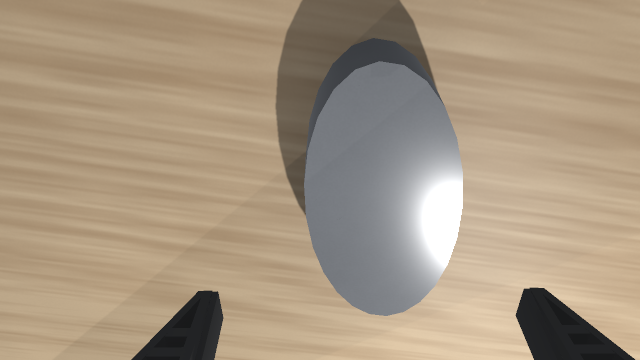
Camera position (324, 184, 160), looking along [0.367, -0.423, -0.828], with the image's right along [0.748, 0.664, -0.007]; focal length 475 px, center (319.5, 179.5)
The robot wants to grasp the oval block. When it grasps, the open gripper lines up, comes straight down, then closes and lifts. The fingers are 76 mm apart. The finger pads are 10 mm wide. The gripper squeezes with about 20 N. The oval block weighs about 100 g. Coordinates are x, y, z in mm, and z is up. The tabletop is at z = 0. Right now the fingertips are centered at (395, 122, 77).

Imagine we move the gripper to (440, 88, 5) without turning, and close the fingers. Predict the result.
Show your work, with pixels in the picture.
Open fingertips: (289, 264) and (460, 262)
Their height above the table: 5 mm
Way in: clear.
The fingers overlap it by 17 mm from their tips.
Width at the pads: 42 mm
Once gripped, the pads press on it about 20° from head-on.
Weight: about 100 g
Center of mass: (380, 194), 42 mm horizontally from the middle of where it's gripped
The pads can hold that.
Answer: It's held firmly, and lifts cleanly.

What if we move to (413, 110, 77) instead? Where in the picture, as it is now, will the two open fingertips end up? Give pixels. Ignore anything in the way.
(251, 354) and (523, 352)

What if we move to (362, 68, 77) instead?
(12, 347) and (283, 346)

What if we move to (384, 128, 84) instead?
(194, 290) and (524, 287)
